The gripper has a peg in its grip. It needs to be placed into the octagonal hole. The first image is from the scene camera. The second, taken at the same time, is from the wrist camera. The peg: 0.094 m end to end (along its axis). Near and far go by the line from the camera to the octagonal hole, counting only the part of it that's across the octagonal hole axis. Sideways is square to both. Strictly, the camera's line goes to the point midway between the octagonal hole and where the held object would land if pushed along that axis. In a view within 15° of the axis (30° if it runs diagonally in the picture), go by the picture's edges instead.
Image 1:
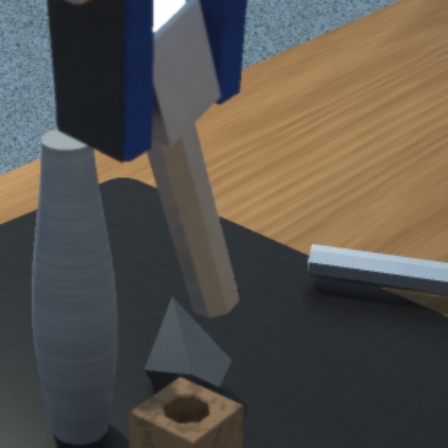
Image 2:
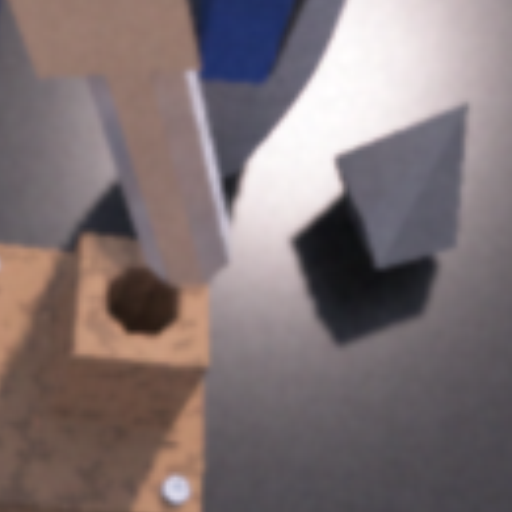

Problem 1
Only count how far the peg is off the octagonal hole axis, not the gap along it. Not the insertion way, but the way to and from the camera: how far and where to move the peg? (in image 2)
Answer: 8.8 mm farther from the camera

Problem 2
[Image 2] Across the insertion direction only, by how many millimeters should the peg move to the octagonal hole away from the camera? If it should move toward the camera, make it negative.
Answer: +8.8 mm

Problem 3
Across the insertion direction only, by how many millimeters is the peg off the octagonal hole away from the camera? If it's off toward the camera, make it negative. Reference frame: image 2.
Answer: -8.8 mm

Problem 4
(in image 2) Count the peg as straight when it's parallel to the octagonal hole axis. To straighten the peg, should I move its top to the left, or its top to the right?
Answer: Top to the right
